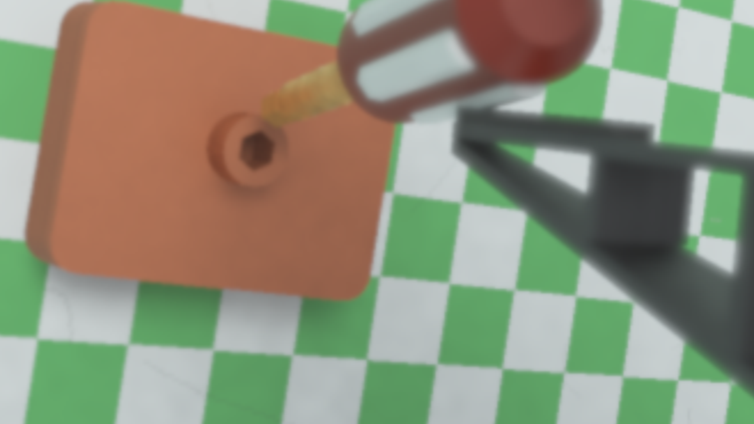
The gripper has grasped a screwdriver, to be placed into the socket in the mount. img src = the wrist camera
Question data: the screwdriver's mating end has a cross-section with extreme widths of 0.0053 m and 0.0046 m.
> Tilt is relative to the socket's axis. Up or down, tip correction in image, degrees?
Up 7°
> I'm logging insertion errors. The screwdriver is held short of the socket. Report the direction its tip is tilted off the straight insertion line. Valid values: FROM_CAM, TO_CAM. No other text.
FROM_CAM
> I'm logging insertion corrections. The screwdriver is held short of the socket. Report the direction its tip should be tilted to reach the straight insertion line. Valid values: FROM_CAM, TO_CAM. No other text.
TO_CAM
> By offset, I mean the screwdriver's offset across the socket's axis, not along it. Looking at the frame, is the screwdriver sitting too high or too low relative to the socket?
Too high
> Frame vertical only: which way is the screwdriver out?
Toward the top
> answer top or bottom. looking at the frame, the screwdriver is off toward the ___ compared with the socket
top
